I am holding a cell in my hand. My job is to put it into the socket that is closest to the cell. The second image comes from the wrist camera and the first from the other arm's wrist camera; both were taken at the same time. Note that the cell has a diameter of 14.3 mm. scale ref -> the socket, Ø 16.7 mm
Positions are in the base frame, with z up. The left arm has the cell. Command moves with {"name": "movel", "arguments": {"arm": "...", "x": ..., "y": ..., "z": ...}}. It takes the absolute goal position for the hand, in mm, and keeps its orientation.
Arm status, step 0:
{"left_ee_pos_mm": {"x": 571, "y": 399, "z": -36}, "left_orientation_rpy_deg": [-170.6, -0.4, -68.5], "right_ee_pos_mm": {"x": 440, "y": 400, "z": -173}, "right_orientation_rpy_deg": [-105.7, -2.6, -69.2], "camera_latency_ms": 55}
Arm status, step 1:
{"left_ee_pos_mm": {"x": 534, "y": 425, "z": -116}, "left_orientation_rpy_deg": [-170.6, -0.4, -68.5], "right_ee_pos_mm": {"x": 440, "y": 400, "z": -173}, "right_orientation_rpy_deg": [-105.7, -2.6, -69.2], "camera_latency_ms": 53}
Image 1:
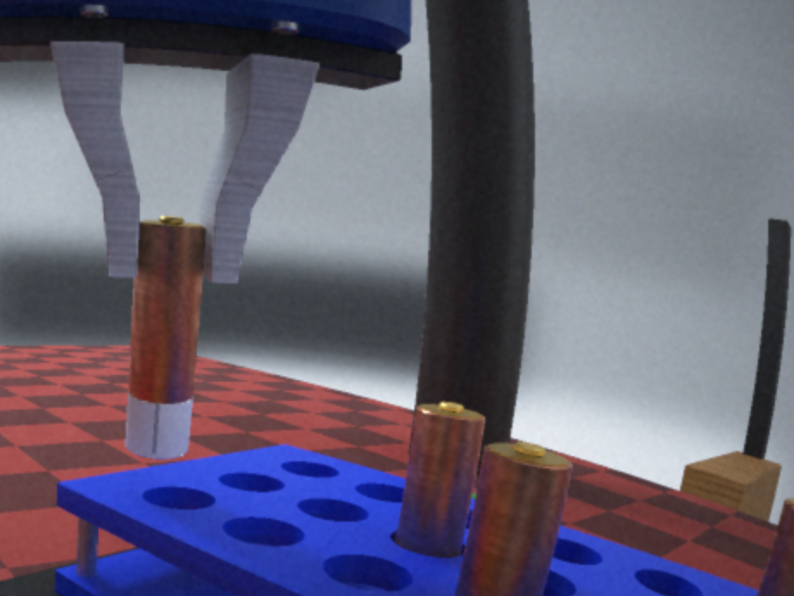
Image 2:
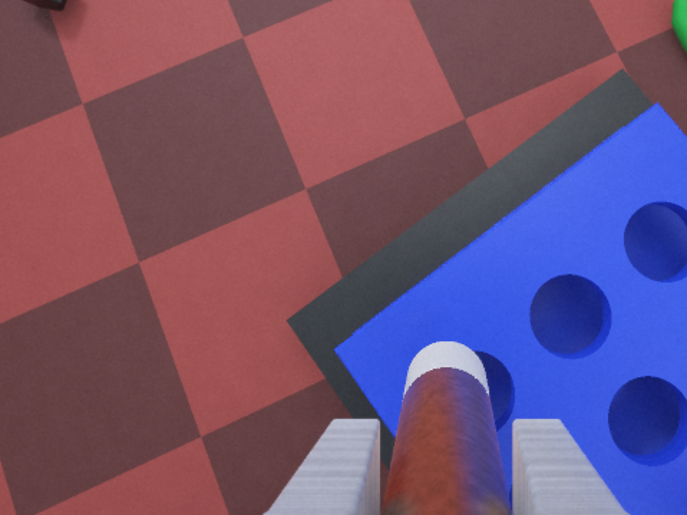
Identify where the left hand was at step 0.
{"x": 571, "y": 399, "z": -36}
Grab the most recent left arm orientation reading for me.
[-170.6, -0.4, -68.5]
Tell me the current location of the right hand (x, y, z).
{"x": 440, "y": 400, "z": -173}
